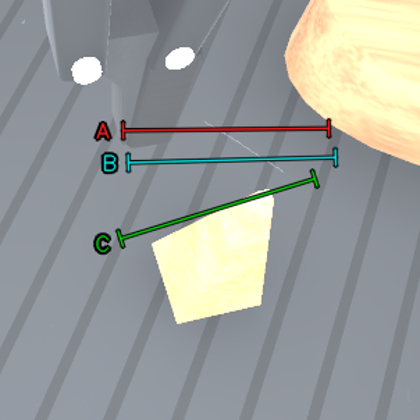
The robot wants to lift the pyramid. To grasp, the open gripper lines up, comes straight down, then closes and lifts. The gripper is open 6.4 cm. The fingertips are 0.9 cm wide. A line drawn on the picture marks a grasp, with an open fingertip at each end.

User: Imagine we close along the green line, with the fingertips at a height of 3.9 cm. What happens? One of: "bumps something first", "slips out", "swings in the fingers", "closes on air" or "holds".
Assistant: holds
